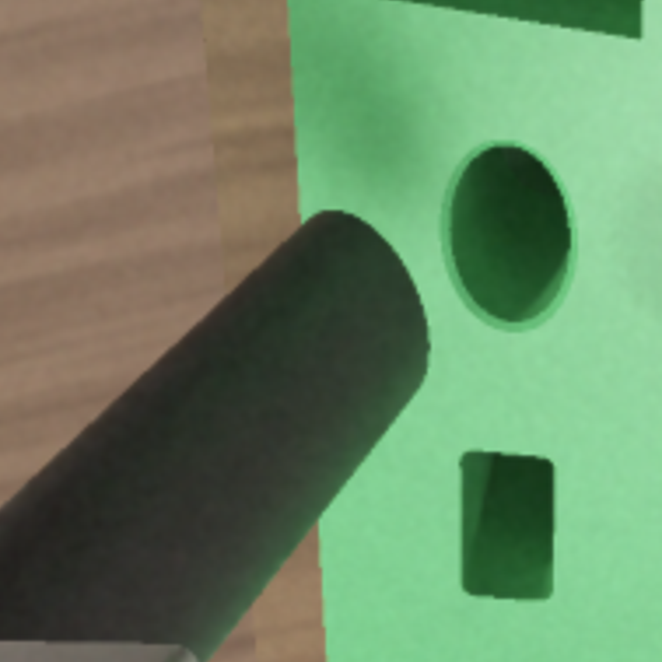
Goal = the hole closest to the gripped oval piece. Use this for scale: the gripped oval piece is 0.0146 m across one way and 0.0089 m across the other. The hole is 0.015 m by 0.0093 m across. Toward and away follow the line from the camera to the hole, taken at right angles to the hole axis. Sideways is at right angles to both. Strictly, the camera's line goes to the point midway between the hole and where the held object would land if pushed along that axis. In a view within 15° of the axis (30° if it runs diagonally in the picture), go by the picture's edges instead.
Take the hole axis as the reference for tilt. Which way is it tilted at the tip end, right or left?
right
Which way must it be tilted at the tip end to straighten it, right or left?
left
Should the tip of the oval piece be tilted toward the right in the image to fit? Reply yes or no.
no
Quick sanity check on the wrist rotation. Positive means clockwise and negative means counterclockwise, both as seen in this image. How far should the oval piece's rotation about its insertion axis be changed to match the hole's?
12°
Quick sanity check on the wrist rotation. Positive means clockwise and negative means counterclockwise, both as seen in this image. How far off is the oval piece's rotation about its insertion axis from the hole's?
-12°
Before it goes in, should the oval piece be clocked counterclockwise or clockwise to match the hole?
clockwise
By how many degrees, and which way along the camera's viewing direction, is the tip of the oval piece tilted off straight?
7° toward the camera
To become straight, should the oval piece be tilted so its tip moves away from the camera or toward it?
It should be tilted so its tip moves away from the camera.
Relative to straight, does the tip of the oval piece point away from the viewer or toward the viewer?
toward
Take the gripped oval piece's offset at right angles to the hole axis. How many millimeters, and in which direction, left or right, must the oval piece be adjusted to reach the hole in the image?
8 mm, right
